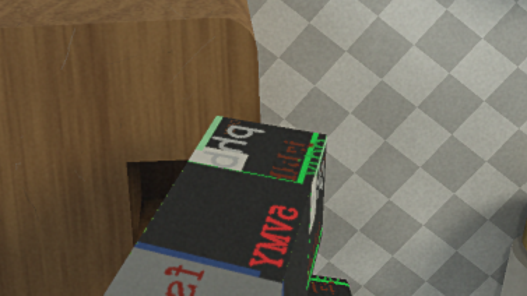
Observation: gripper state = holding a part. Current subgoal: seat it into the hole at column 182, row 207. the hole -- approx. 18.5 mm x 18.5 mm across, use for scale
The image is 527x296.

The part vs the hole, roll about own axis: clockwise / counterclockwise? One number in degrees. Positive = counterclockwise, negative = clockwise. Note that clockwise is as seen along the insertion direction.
-4
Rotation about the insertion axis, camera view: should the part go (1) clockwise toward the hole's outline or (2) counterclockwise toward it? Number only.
2
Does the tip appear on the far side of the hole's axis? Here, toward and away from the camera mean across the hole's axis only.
no
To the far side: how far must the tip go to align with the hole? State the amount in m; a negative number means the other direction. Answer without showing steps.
0.0109
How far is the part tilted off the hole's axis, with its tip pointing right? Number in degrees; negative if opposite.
18
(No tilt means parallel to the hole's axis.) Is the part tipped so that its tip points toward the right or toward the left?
Its tip points toward the right.
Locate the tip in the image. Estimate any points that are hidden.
[269, 173]
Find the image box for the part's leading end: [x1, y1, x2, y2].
[219, 117, 323, 230]
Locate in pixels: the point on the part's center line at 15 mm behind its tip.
[246, 230]
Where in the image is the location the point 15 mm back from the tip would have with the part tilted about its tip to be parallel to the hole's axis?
[280, 232]
